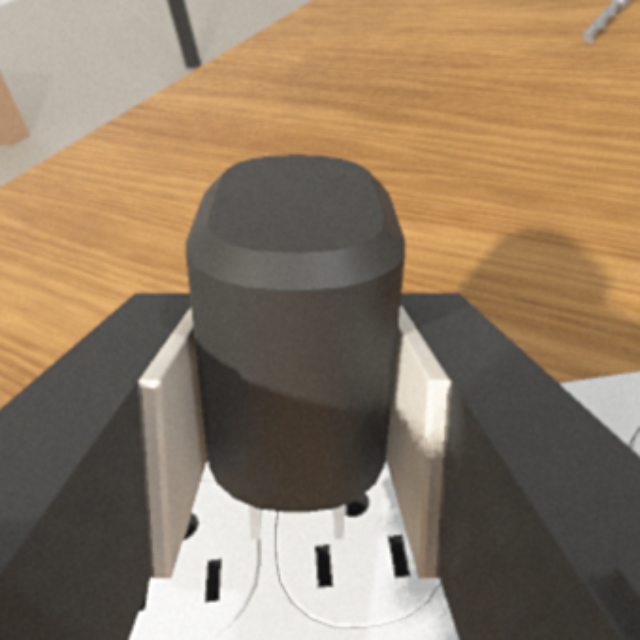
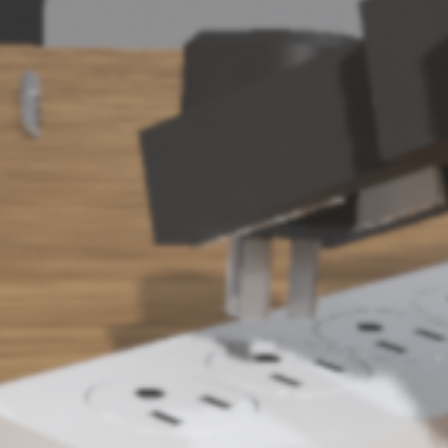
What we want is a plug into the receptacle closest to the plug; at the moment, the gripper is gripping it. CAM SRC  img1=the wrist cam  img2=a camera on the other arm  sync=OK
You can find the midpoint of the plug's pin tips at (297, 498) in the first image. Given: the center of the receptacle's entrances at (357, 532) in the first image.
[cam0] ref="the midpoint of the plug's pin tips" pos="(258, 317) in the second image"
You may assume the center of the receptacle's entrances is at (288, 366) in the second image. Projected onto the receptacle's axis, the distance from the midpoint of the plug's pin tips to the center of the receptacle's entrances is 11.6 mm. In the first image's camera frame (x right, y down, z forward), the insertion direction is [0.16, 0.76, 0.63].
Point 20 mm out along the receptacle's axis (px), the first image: (343, 464)
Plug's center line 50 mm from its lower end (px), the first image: (296, 215)
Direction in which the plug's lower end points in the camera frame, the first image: [0.00, 0.86, 0.51]
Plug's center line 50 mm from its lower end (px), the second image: (274, 48)
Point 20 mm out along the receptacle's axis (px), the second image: (294, 268)
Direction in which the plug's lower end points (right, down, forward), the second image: [-0.06, 0.98, 0.17]
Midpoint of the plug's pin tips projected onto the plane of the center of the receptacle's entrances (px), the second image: (255, 374)
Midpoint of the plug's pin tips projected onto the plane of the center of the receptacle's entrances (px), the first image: (308, 534)
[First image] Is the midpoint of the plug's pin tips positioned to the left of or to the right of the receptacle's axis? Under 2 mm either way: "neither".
Left
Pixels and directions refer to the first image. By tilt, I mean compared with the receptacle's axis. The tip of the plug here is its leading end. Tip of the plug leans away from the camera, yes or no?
No
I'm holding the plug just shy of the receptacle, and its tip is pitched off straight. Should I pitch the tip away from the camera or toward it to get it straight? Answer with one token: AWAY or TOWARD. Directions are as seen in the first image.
AWAY
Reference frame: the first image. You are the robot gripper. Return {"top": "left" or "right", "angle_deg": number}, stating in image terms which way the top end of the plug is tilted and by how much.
{"top": "right", "angle_deg": 11}
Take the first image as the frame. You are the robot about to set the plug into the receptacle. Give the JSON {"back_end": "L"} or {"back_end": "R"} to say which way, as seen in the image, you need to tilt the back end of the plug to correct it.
{"back_end": "L"}
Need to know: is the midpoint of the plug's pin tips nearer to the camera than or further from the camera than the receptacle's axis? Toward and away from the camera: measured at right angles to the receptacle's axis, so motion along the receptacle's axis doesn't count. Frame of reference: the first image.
Further
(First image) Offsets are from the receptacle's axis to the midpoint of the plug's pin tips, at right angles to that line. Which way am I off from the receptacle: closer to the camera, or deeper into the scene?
Deeper into the scene.
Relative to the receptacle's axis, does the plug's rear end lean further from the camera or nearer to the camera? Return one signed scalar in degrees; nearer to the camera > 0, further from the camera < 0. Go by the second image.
-13
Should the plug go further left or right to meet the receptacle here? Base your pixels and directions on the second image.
right
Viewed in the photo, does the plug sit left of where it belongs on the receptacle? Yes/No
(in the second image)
Yes
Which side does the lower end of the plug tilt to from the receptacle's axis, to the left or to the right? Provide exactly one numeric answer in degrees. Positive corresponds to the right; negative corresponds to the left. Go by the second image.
0
